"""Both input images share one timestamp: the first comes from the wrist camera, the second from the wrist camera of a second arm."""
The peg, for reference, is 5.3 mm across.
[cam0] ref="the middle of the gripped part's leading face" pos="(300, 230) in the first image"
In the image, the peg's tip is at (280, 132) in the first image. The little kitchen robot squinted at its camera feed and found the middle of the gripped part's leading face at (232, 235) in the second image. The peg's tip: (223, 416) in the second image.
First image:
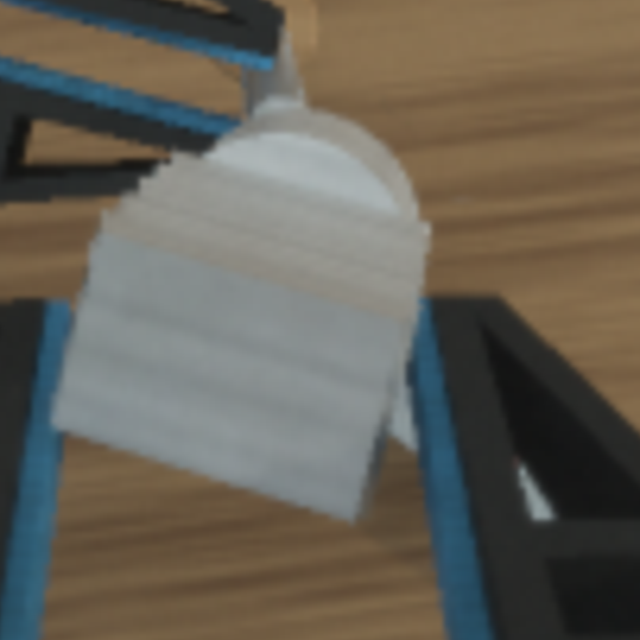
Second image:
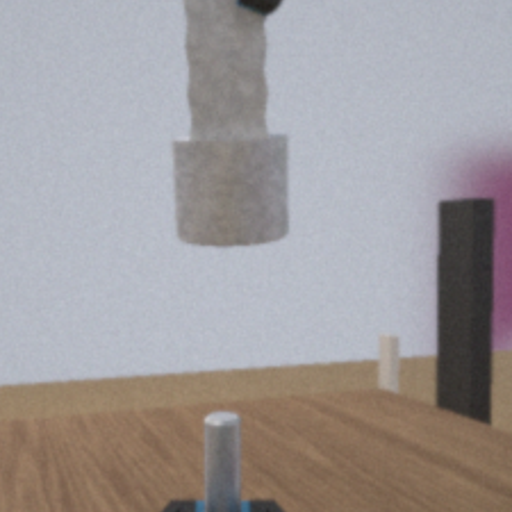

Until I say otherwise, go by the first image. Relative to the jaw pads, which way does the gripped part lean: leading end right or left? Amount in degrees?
7 degrees right
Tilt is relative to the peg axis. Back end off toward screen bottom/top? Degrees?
Toward screen top, 4°
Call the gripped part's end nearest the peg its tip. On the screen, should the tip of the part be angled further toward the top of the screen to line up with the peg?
Yes
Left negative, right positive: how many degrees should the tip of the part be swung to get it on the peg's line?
-8°
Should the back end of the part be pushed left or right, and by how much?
Right, 8°
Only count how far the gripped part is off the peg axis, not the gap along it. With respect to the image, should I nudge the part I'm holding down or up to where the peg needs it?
up
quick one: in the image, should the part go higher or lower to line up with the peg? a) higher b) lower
a
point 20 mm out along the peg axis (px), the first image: (291, 188)
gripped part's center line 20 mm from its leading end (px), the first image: (268, 292)
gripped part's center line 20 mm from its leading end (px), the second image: (227, 86)
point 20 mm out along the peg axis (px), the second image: (223, 276)
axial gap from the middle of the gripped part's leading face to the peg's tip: 25.8 mm
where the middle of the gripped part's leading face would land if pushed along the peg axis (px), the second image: (232, 414)
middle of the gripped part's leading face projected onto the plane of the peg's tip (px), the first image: (285, 150)
